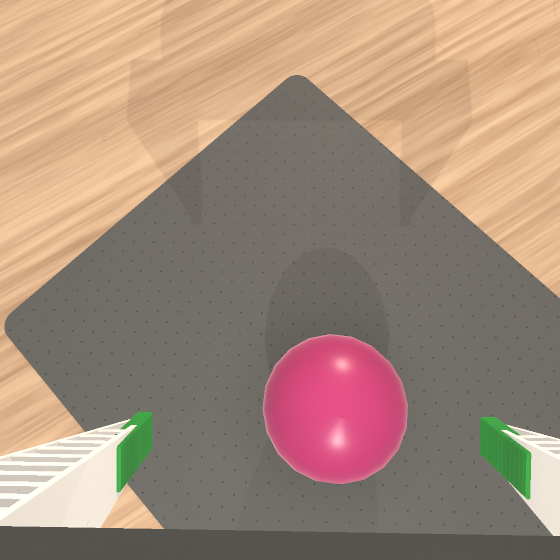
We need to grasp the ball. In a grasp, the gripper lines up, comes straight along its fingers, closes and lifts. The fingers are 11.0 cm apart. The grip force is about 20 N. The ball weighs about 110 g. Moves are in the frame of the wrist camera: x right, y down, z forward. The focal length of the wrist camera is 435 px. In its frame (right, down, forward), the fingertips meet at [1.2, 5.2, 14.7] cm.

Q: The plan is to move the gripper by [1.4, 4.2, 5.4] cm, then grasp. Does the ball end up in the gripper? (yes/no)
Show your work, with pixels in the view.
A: Open fingertips: [218, 480] and [456, 484]
Their height above the table: 4.2 cm
Way in: clear.
The fingers overlap it by 0.8 cm from their tips.
They meet a corner or a slope.
That's too steep for friction to hold.
Answer: no

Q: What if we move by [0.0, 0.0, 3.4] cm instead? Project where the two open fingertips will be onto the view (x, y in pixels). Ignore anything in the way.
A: [176, 402] and [441, 405]

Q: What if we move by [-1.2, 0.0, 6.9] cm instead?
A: [169, 382] and [390, 385]

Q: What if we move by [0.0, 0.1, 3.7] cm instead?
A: [178, 402] and [439, 405]

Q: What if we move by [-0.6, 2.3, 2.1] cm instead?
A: [153, 470] and [437, 475]

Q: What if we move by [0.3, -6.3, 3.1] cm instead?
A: [181, 252] and [450, 254]

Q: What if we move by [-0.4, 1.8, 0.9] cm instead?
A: [148, 472] and [455, 477]

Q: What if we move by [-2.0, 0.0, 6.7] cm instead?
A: [152, 383] and [376, 386]

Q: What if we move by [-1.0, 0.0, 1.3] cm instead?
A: [135, 418] and [434, 422]
